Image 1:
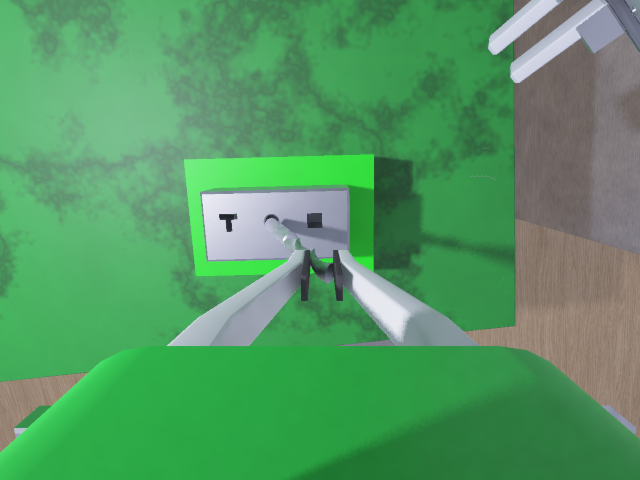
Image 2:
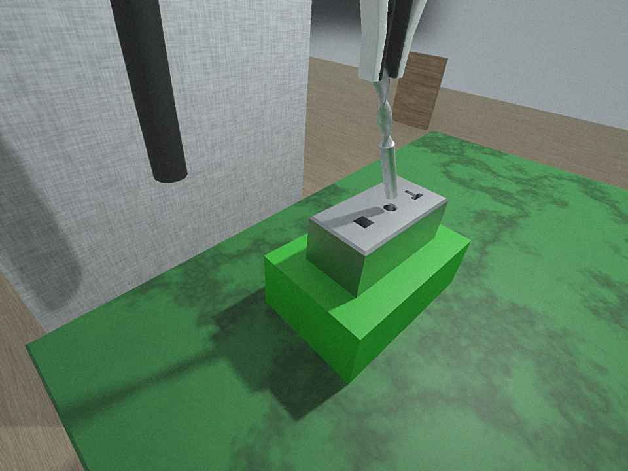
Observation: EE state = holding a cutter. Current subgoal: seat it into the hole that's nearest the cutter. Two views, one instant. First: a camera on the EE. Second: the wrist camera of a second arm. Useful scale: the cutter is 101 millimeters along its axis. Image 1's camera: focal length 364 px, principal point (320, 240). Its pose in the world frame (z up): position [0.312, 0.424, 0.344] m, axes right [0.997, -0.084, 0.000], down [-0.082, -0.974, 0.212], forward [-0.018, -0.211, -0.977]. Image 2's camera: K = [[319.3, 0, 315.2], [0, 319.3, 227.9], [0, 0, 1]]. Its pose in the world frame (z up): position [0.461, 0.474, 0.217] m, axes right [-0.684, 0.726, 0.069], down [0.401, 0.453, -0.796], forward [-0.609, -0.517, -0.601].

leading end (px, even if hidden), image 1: (271, 224)
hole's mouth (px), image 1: (271, 221)
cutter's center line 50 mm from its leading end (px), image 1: (293, 243)
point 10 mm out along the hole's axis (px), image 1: (269, 224)
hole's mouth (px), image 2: (389, 207)
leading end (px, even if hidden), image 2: (391, 195)
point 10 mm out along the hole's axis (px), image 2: (392, 195)
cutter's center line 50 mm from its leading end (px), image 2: (386, 136)
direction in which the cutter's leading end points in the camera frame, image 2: [0.24, 0.63, 0.74]
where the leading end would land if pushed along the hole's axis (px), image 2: (388, 207)
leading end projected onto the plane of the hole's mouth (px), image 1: (273, 222)

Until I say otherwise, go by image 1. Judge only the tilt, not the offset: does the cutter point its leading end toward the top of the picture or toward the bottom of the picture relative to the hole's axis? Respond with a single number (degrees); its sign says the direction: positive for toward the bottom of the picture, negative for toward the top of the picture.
-3

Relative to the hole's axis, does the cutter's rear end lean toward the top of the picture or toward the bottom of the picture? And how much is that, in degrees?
down, 3°

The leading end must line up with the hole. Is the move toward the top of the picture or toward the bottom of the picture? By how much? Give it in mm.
up, 0.3 mm

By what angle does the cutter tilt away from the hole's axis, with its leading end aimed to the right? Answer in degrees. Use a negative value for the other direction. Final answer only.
-22

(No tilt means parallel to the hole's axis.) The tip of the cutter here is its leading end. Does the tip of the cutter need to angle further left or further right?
Further right

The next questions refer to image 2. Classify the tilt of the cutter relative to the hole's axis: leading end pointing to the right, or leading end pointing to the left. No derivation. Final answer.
right

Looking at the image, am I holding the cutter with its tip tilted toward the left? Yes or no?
No

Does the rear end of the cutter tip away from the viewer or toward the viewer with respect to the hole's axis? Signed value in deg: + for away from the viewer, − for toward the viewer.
-17

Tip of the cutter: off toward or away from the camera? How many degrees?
Away, 17°
